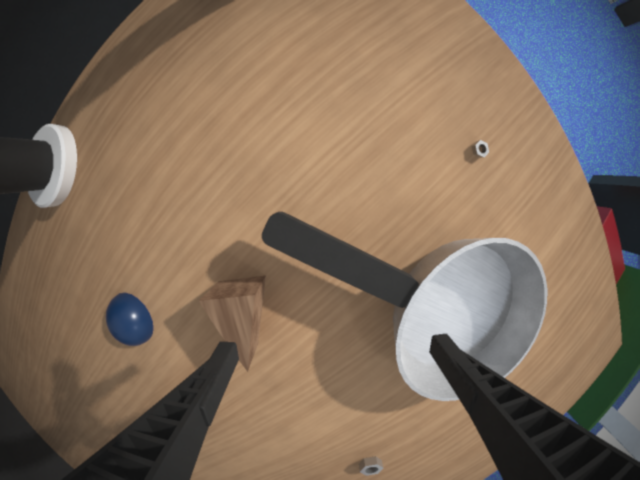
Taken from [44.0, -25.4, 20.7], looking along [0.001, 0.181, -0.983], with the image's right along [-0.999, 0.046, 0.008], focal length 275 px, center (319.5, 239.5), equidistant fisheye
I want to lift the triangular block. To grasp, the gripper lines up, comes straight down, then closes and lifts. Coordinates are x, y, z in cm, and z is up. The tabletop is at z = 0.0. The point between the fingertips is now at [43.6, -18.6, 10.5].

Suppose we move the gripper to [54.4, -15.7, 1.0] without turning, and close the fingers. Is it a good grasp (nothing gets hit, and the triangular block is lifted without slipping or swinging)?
No

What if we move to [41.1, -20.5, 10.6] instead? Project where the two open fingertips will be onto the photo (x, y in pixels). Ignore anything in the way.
[288, 313] and [482, 300]

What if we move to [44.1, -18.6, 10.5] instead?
[226, 349] and [419, 344]

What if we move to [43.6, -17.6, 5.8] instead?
[260, 322] and [401, 318]

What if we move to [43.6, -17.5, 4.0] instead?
[265, 312] and [393, 308]
